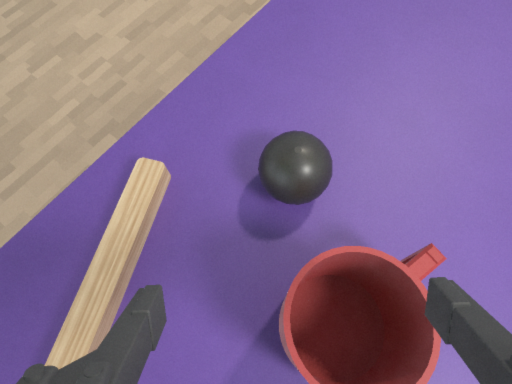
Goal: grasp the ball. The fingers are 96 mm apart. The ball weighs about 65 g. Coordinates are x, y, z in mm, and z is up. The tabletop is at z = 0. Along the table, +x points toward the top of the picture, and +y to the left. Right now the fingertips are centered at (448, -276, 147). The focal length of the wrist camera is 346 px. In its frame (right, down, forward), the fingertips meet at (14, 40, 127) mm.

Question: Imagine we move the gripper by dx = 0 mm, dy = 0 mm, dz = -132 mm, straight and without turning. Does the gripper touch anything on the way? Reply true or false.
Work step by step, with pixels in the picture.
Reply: Path of the gripper's tip: (294, 299) to (281, 316)
Height above the table: 147 mm to 15 mm
After 82 mm, a finger hits the mug at (425, 368).
Answer: true

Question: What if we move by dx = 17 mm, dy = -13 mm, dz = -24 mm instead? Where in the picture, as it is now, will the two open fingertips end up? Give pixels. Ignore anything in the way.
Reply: (211, 268) and (426, 262)
